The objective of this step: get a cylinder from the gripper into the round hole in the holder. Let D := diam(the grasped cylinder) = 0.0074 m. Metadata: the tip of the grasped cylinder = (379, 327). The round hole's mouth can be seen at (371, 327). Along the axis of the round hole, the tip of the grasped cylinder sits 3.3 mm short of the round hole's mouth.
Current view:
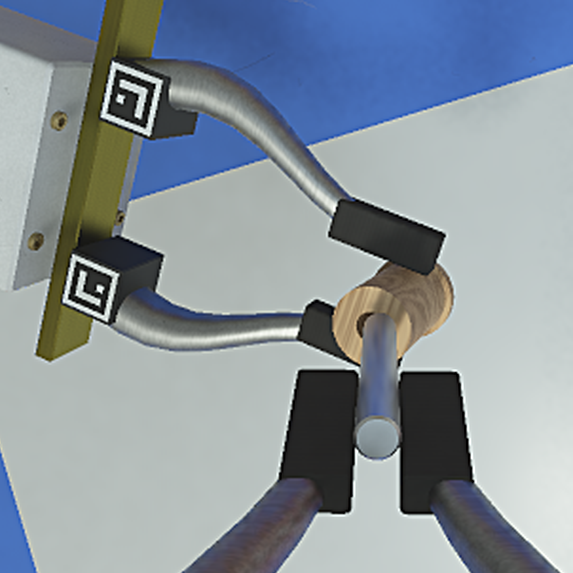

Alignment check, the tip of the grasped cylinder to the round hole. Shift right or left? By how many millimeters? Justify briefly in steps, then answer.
Tip at (379, 327), round hole at (371, 327)
Gap along the axis ≈ 3.3 mm
Pushed straight in, it lands at (384, 323)
Its miss has a component of 13.6 px right
Scale that way ≈ 4.02 px/mm
Offset = 13.6 / 4.02 = 3.4 mm
Answer: left, 3.4 mm
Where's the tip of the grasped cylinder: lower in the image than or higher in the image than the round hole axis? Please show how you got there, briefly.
Tip at (379, 327), round hole at (371, 327)
Gap along the axis ≈ 3.3 mm
Pushed straight in, it lands at (384, 323)
Its miss has a component of 4.8 px up in the image
Scale that way ≈ 4.09 px/mm
Offset = 4.8 / 4.09 = 1.2 mm
Answer: higher
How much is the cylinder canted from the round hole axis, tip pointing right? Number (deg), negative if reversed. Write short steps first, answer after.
Tip at (379, 327)
50 mm back along its center line: (378, 408)
If it were straight, that would be at (280, 408)
The difference has a component of 91.9 px right
At about 5.44 px/mm, that's 91.9 / 5.44 = 16.9 mm
Its tail end leans asin(16.9 / 50) = 20° that way, so its tip points left
Answer: -20
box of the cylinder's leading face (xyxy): [365, 314, 393, 341]
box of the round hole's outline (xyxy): [356, 311, 386, 342]
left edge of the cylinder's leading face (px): (365, 327)
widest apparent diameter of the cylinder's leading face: 28 px
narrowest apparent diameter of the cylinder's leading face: 27 px
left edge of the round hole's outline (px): (356, 325)
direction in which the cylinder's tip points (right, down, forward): [-0.02, -0.18, 0.98]
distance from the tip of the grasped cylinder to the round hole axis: 3.6 mm
